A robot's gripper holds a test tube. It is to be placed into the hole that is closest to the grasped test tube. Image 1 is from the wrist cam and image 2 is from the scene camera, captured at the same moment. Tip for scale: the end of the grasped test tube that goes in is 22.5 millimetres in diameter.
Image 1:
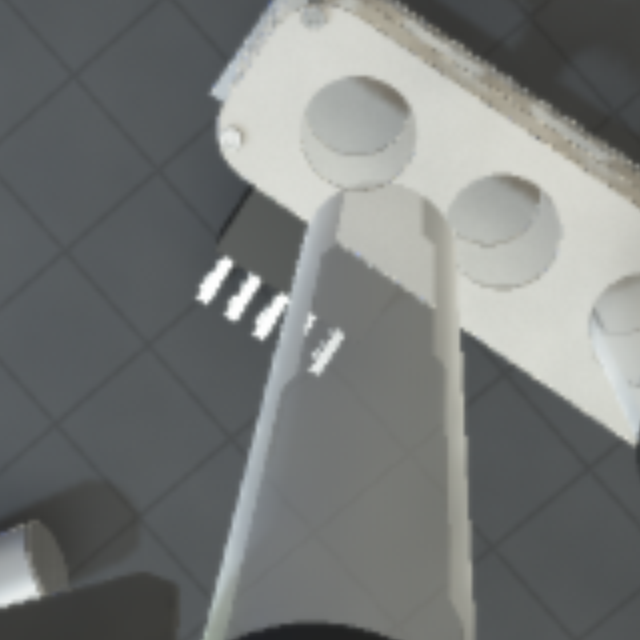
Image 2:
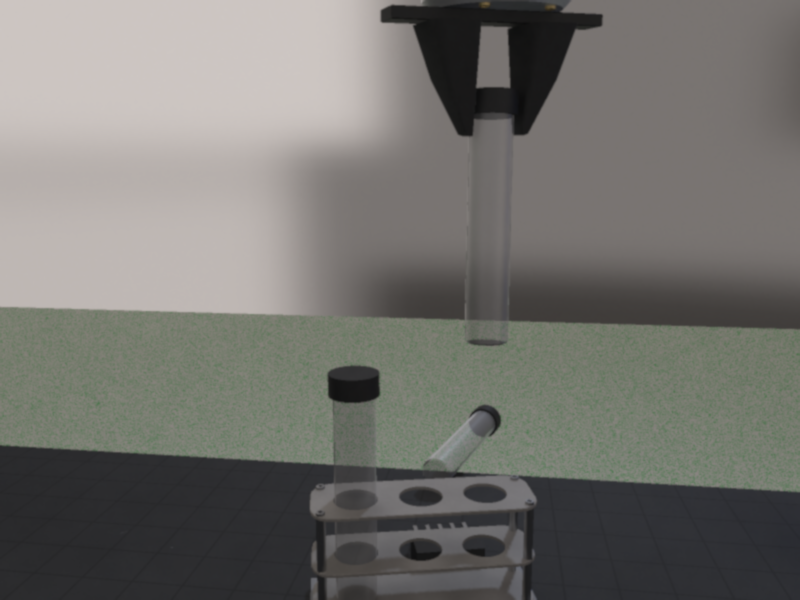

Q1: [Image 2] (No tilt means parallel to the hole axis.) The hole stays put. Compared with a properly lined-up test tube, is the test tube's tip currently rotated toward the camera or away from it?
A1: The tip is rotated 4° toward the camera.
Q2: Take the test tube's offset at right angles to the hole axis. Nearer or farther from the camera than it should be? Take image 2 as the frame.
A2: nearer
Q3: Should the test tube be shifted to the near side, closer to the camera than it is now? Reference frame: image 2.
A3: No
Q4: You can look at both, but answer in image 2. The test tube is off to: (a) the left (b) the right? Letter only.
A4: a
